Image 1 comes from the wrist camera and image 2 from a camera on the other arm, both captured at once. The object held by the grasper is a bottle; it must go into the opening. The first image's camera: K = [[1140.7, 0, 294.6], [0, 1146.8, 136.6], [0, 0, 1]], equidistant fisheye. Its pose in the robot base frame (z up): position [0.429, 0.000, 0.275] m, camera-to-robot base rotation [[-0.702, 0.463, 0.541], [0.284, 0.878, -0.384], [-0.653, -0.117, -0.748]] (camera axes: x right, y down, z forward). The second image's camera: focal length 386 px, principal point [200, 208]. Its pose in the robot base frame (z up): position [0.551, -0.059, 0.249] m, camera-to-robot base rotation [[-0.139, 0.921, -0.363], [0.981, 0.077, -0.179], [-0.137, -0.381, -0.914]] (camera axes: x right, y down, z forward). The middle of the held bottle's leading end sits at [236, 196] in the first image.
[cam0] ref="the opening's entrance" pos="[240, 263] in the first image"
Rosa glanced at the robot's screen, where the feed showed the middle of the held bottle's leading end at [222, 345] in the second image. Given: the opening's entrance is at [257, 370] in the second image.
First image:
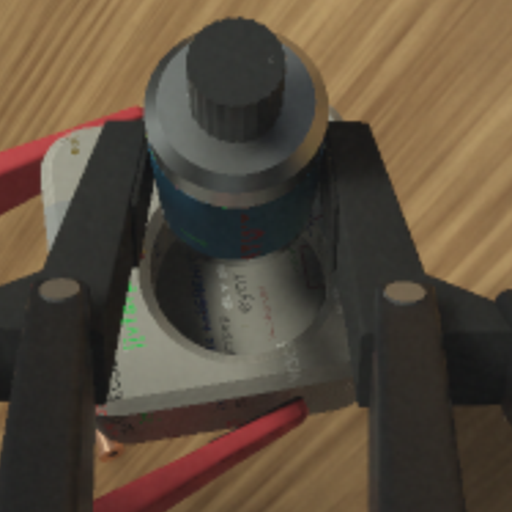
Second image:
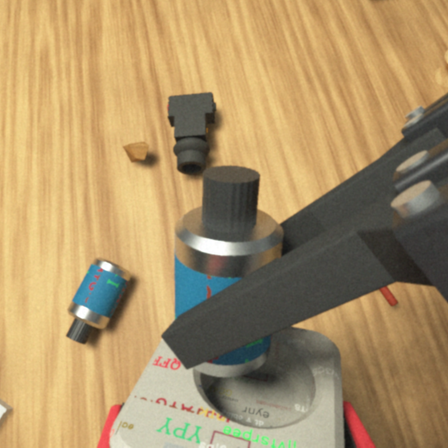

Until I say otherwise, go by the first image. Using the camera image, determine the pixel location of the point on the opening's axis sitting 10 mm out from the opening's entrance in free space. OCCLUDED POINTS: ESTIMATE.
[240, 244]

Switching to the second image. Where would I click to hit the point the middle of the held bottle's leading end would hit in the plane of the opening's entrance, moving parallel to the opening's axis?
[221, 358]

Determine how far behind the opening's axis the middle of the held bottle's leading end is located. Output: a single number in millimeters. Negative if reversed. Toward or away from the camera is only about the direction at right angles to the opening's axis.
2.9

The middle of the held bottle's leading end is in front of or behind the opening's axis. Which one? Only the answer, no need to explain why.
Behind

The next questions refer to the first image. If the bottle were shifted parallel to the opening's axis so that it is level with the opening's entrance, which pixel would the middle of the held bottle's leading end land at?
[237, 206]

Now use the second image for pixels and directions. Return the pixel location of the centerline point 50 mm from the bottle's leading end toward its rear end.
[231, 175]

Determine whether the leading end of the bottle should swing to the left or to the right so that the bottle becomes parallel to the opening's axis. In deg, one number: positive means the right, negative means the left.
1

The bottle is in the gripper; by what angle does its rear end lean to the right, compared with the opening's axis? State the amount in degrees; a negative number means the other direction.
1

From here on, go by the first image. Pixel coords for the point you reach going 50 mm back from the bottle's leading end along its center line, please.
[235, 62]

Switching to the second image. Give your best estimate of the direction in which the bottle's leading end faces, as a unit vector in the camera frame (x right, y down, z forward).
[-0.02, 0.92, 0.39]
